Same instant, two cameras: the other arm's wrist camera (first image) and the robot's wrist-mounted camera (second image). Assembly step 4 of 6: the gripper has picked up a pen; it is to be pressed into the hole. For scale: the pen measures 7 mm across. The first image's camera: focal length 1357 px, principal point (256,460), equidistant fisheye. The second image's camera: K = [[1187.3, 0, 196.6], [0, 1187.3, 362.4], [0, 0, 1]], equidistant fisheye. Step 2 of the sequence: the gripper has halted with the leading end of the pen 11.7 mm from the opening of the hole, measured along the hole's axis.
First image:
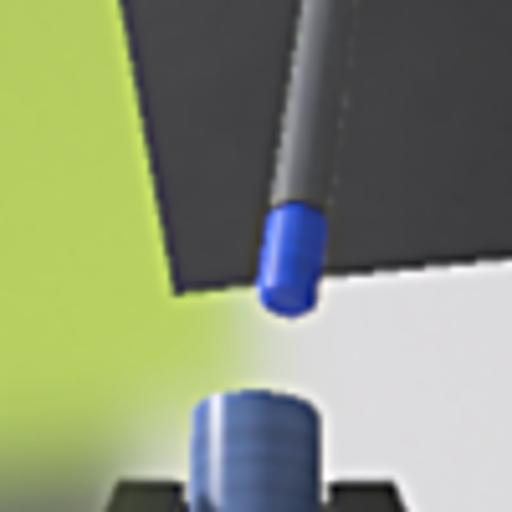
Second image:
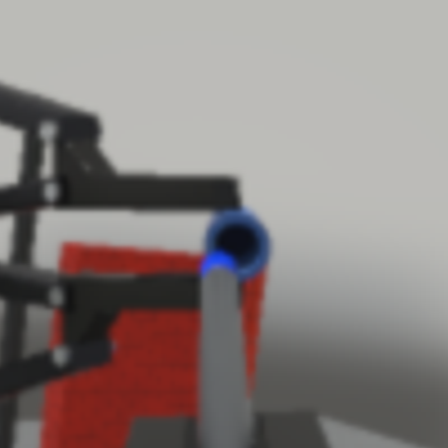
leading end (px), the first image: (286,308)
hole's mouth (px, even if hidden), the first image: (256,417)
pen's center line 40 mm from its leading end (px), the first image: (325,39)
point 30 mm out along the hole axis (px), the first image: (256,192)
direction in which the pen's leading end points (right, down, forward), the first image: [-0.13, 0.92, -0.37]
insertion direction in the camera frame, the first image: [0.00, 0.93, -0.37]
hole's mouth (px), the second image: (237,247)
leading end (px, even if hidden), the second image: (219,269)
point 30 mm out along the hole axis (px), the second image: (239,258)
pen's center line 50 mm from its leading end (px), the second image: (221,336)
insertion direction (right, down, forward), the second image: [0.02, -0.17, 0.99]
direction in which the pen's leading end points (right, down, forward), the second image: [0.01, -0.30, 0.96]
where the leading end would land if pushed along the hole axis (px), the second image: (219,264)
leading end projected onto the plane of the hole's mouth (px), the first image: (287,402)

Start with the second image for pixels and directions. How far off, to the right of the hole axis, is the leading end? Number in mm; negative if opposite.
-4

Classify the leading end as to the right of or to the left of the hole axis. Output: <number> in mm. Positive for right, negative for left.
-4

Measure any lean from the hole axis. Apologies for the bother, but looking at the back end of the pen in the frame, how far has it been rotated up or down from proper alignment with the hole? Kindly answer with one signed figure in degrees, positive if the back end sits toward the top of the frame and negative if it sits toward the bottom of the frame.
-8°

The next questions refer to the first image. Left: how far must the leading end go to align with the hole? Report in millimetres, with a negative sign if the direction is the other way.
+3

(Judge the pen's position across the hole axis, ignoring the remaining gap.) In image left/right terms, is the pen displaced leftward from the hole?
No
